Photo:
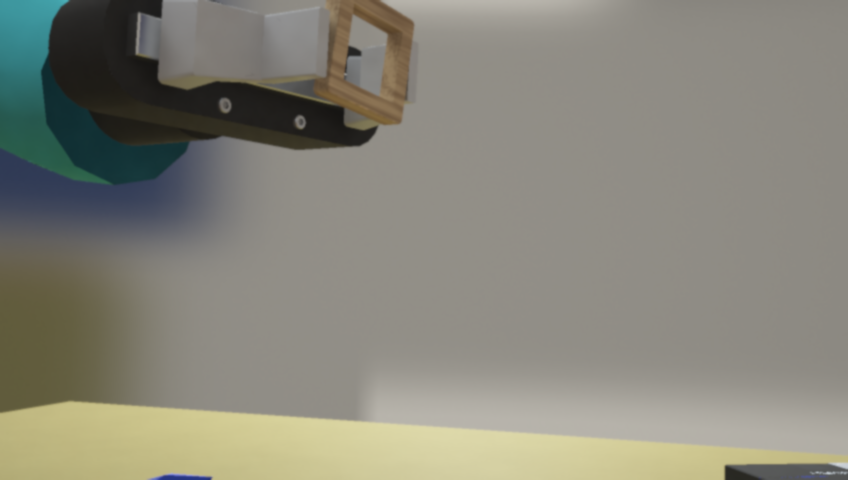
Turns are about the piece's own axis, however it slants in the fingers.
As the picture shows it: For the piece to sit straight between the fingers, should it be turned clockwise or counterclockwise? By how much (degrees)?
counterclockwise, 7°

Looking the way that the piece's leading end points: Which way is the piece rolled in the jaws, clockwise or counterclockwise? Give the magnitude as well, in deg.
counterclockwise, 7°
